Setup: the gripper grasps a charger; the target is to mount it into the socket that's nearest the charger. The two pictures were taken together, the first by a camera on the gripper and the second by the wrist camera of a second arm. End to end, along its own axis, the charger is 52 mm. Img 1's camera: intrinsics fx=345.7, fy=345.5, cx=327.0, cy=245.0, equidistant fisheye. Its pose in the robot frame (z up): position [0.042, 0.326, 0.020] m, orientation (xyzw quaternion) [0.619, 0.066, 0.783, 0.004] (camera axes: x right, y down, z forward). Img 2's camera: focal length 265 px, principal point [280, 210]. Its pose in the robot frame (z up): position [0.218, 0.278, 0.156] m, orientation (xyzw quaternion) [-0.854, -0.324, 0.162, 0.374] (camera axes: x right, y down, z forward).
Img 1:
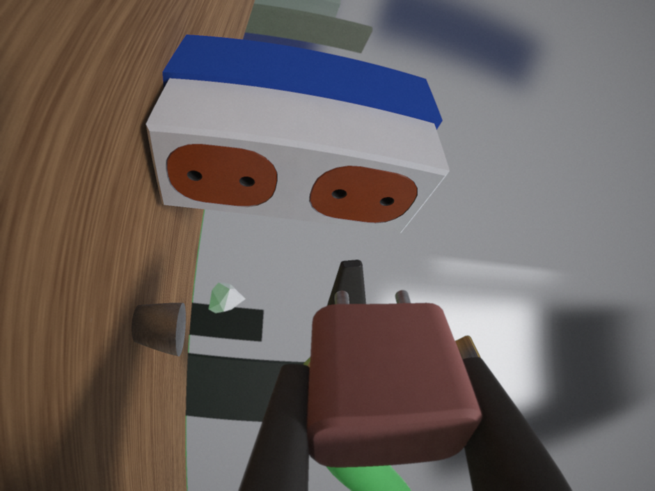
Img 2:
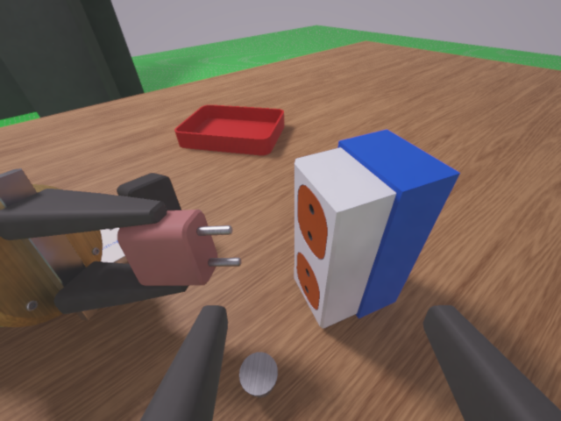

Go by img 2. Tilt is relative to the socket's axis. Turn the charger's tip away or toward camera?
away
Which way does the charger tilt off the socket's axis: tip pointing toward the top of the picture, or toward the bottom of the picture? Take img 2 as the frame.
down
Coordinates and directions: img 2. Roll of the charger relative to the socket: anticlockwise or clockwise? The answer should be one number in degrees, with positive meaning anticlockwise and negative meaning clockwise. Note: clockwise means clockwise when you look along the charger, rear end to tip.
14.1
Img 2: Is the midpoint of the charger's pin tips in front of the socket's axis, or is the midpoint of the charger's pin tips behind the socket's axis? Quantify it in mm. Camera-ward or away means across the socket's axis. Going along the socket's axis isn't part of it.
behind, 1 mm
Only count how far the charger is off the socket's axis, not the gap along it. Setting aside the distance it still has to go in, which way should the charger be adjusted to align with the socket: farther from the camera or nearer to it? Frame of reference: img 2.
Nearer
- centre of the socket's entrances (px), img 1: [363, 197]
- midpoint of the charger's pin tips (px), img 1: [371, 294]
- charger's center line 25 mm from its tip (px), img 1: [381, 354]
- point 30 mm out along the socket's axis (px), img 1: [370, 270]
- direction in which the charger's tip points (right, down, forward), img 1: [0.00, -0.50, 0.87]
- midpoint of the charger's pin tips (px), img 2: [236, 246]
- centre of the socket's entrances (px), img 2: [310, 223]
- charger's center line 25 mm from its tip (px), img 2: [188, 247]
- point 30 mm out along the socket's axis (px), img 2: [255, 241]
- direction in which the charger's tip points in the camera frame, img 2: [0.98, -0.05, -0.20]
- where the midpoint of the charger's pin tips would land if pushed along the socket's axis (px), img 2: [309, 222]
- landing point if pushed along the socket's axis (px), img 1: [362, 195]
